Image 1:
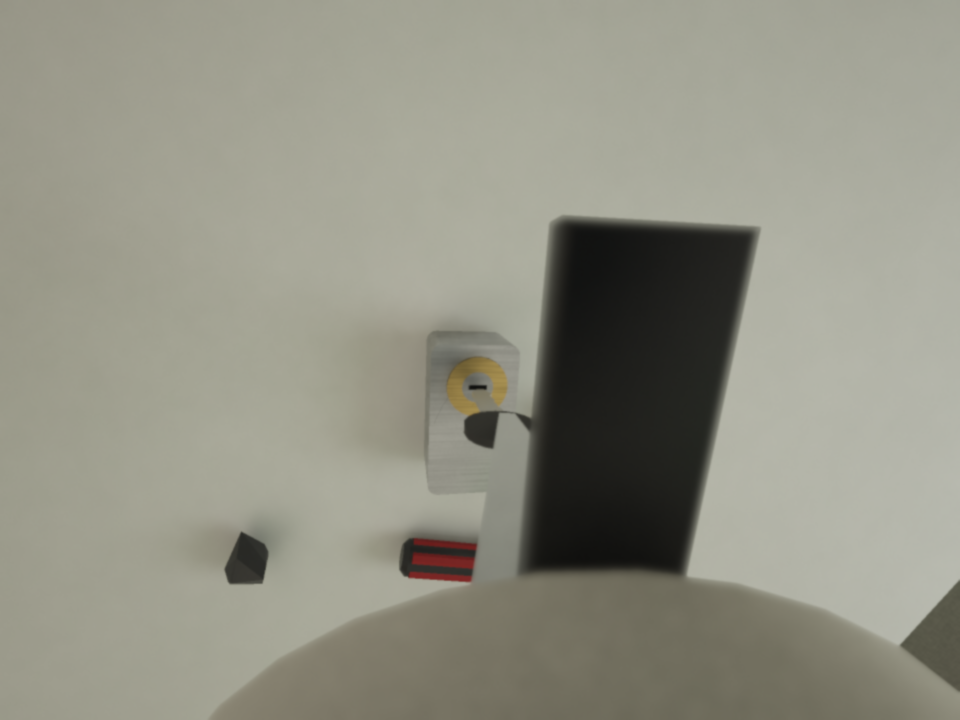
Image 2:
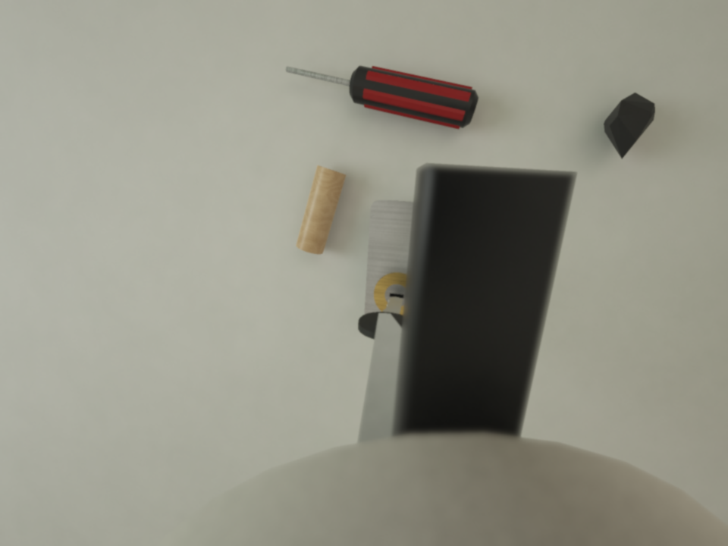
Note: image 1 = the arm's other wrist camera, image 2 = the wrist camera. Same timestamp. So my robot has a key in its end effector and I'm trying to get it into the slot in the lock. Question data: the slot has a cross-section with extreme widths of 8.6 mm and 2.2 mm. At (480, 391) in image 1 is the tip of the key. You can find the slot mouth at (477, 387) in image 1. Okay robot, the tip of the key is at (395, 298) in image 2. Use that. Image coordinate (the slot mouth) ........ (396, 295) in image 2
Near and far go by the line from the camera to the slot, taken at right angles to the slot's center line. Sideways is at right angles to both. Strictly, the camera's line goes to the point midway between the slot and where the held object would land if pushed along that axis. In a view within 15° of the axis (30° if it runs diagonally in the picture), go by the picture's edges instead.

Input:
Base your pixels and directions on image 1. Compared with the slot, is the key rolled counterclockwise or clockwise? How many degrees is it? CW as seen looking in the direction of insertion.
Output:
0.0°
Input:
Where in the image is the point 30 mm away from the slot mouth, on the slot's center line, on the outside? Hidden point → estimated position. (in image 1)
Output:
(491, 411)
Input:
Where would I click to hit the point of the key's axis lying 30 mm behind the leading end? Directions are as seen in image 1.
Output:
(495, 417)
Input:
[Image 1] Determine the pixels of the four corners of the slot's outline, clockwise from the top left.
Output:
(468, 385), (487, 385), (486, 389), (468, 389)
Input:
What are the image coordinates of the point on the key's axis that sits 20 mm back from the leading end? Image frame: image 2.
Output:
(391, 310)
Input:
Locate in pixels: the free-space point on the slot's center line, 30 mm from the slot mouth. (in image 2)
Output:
(391, 313)
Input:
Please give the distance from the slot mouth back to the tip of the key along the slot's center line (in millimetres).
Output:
6 mm
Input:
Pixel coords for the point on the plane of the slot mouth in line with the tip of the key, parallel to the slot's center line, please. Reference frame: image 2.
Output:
(396, 295)
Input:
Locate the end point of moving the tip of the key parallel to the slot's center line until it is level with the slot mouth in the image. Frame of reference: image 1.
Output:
(477, 387)
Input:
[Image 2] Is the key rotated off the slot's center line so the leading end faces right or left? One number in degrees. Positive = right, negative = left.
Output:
0.0
